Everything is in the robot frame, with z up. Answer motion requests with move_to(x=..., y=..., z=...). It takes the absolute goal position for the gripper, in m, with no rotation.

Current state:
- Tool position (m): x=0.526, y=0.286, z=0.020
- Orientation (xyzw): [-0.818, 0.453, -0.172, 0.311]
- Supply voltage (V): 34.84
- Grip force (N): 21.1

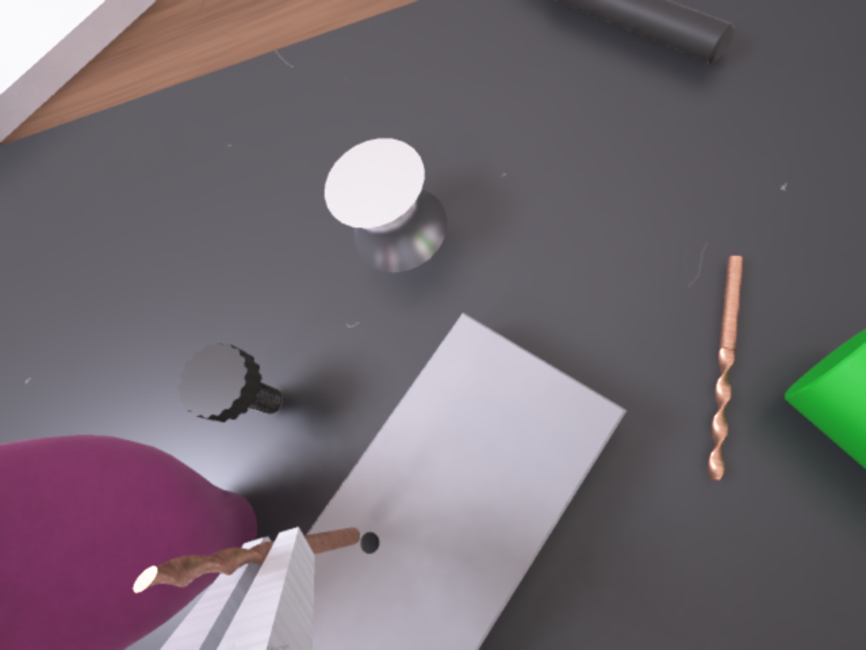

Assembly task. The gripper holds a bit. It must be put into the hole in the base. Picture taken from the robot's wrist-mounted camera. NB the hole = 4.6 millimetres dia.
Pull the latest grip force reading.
21.1 N
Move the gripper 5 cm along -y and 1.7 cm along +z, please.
move_to(x=0.526, y=0.236, z=0.037)
